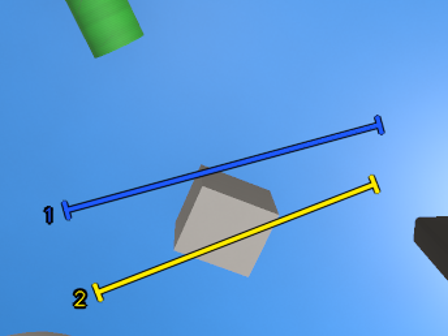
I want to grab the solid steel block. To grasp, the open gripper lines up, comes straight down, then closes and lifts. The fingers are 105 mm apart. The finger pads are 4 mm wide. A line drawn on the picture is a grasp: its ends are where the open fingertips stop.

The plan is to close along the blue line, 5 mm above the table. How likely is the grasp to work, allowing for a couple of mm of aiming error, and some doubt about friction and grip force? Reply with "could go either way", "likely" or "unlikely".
unlikely
